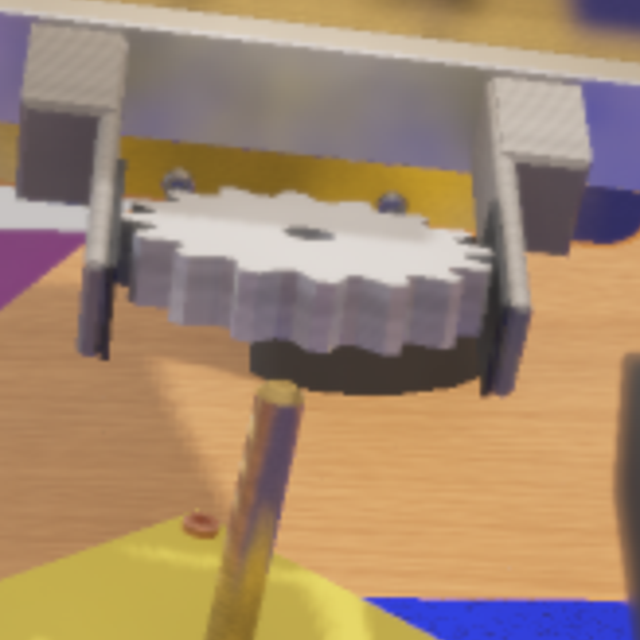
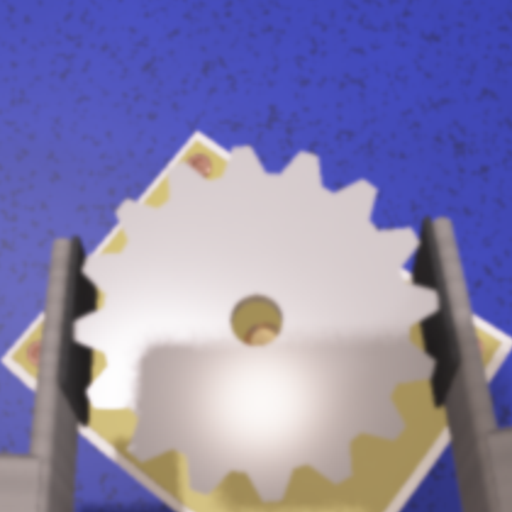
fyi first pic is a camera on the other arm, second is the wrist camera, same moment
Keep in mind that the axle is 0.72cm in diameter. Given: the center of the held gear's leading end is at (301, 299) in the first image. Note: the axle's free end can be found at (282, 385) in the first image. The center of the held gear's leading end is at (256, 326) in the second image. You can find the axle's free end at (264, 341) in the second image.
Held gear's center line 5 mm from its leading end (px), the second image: (256, 323)
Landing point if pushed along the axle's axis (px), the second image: (263, 341)
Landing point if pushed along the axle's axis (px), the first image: (283, 385)
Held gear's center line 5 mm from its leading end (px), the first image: (305, 264)

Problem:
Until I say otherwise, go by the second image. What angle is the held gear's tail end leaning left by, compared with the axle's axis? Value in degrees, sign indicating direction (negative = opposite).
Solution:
-5

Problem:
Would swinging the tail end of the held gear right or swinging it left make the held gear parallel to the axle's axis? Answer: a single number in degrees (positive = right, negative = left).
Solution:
-5

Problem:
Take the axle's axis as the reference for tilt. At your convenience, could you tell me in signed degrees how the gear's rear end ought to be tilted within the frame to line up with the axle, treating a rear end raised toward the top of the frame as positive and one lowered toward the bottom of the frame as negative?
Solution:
+6°

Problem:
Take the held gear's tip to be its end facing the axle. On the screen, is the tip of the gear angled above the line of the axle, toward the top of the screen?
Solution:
Yes
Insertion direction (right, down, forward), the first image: [-0.21, 0.89, 0.40]

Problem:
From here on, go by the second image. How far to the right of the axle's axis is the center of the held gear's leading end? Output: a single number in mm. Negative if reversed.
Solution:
0
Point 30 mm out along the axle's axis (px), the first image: (325, 185)
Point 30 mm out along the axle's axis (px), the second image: (246, 302)
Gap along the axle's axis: 13 mm

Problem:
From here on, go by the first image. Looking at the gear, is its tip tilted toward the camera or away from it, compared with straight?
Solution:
toward
